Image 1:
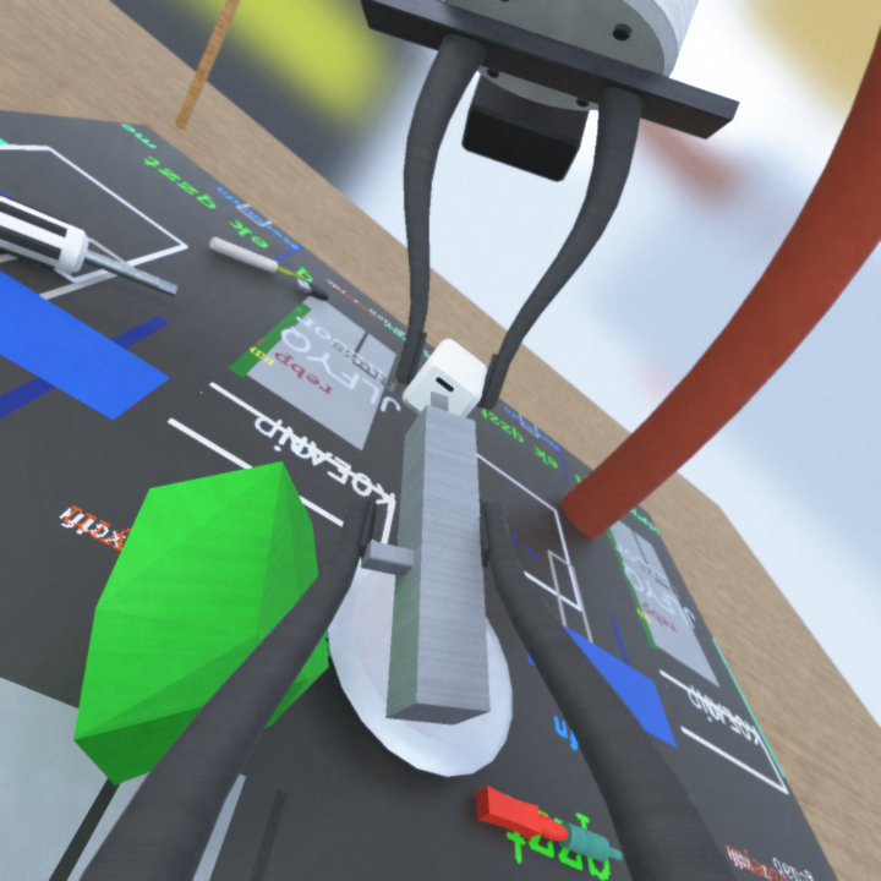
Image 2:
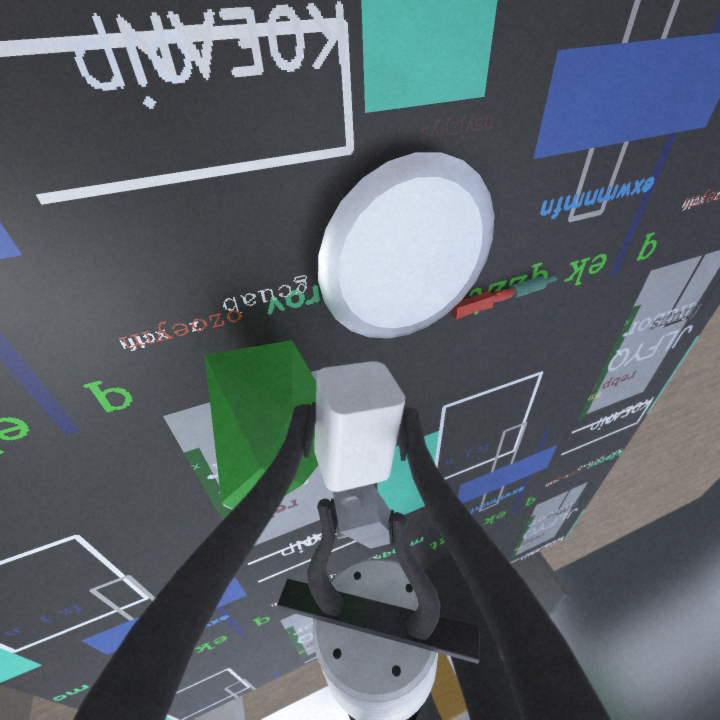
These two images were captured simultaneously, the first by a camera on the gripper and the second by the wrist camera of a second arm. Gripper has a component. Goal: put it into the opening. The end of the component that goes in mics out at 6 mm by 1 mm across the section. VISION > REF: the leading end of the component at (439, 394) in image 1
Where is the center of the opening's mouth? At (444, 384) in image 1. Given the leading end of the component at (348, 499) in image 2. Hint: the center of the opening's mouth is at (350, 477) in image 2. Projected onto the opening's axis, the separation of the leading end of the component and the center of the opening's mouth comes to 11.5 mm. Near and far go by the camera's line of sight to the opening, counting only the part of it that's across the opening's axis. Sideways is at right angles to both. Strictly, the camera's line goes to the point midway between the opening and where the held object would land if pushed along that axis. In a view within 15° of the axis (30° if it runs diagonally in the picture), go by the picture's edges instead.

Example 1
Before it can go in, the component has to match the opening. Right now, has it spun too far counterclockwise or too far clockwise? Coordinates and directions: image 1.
counterclockwise
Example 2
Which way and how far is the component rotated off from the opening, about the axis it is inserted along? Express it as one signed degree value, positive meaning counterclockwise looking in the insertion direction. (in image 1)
+8°
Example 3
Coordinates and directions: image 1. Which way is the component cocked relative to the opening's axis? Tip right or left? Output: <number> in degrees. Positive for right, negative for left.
-18
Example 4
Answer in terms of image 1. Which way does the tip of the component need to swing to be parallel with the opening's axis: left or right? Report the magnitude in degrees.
right, 18 deg
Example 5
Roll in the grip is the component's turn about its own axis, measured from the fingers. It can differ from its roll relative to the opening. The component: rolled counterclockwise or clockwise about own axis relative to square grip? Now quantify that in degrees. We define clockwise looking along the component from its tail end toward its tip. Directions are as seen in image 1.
clockwise, 24 deg
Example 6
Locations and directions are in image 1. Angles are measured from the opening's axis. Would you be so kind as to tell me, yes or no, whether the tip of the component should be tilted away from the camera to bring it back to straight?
Yes
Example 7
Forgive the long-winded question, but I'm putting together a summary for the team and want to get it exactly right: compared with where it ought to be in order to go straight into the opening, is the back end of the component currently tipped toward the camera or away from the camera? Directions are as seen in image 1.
Away
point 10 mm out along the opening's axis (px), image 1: (440, 393)
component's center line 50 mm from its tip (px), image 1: (438, 542)
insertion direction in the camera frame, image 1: [0.14, -0.37, 0.92]
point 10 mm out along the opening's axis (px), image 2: (348, 496)
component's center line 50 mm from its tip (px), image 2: (370, 519)
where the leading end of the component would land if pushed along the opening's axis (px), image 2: (350, 477)
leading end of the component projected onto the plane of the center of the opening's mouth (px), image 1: (444, 384)
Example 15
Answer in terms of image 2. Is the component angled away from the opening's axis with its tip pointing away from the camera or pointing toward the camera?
toward
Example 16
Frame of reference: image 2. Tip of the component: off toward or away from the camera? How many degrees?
Toward, 26°
